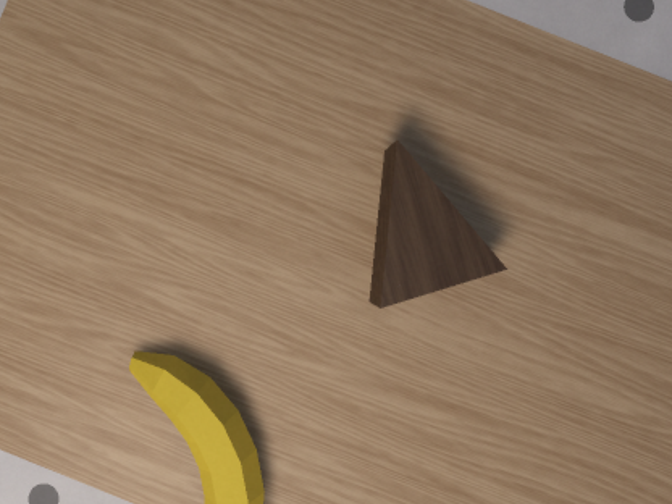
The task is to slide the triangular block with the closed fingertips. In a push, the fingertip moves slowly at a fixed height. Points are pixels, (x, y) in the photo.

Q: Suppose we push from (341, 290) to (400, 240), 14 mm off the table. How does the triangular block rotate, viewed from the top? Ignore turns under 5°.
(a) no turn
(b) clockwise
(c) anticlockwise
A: a
